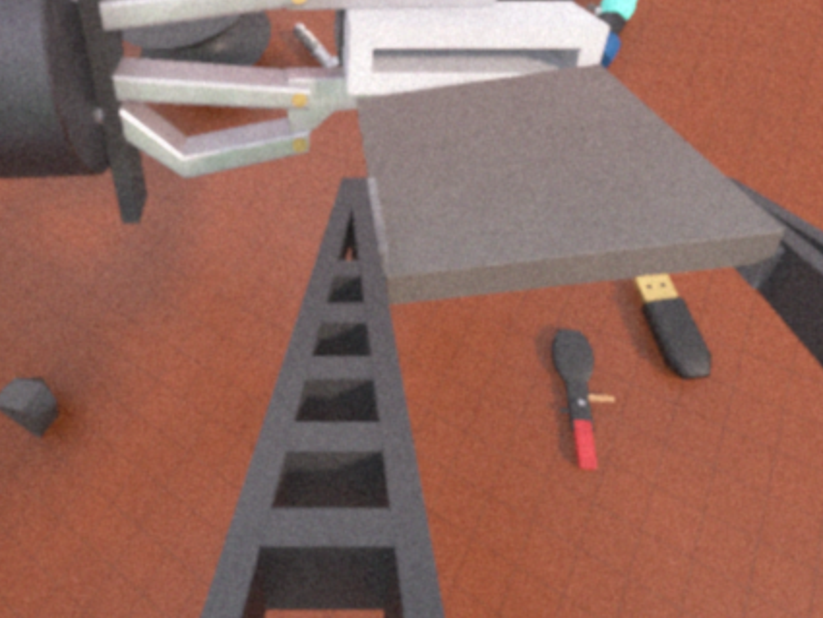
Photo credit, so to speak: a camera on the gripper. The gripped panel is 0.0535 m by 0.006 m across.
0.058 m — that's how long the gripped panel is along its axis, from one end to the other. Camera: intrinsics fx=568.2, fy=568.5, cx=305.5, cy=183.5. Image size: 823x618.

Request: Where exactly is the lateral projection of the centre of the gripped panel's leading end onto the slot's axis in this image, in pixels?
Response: [502, 97]
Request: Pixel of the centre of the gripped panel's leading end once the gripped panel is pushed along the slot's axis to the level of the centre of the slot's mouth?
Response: [451, 56]
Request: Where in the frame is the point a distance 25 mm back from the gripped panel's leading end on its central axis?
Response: [507, 149]
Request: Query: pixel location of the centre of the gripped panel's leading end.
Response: [474, 92]
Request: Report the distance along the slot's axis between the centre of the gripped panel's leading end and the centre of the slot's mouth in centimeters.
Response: 2.46 cm
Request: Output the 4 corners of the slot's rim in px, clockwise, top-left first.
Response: [372, 48], [581, 48], [574, 73], [370, 73]
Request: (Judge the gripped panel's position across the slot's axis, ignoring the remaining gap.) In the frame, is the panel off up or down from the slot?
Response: up
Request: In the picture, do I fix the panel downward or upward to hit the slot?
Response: Fix it downward in the picture.
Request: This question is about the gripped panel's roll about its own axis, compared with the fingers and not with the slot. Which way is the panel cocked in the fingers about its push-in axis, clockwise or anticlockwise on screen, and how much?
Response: anticlockwise, 9°
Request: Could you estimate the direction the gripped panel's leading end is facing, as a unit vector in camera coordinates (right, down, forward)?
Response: [0.00, -0.56, 0.83]
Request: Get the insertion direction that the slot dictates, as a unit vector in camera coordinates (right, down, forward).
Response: [0.00, -0.52, 0.85]
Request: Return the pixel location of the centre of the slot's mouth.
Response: [474, 61]
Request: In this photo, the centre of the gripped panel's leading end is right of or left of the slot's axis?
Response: Left
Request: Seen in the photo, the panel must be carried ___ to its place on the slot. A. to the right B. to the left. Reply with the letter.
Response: A
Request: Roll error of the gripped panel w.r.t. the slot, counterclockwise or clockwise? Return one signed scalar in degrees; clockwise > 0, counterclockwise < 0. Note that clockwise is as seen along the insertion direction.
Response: -9
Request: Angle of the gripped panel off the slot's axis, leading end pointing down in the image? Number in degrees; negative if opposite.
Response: -2
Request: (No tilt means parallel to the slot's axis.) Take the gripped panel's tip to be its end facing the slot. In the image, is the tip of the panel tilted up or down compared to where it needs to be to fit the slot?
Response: up
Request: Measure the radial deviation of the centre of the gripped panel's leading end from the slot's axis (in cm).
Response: 0.65
